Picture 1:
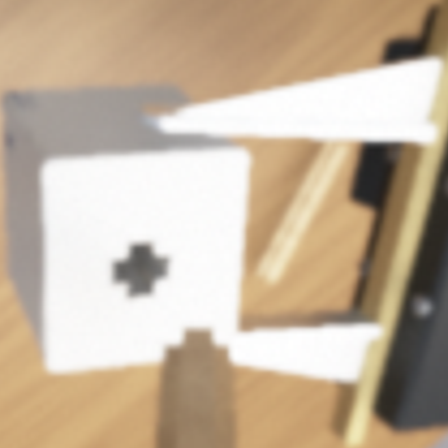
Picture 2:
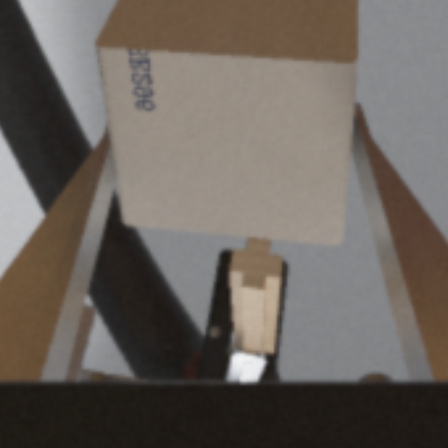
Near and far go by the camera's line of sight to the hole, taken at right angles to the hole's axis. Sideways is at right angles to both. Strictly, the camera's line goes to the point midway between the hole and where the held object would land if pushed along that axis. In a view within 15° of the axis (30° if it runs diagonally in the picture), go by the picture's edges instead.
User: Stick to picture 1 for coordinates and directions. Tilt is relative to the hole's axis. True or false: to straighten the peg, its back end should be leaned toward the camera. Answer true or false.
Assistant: false

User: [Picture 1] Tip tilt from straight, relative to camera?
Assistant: 13° away from the camera.

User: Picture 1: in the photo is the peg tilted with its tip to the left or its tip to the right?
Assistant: right

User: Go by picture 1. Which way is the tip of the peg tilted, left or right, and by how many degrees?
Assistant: Right, 15 degrees

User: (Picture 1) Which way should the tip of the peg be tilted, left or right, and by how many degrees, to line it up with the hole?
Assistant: Left, 15 degrees

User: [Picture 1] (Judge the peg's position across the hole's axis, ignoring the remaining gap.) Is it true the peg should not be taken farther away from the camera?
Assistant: Yes

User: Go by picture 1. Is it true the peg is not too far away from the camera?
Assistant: No
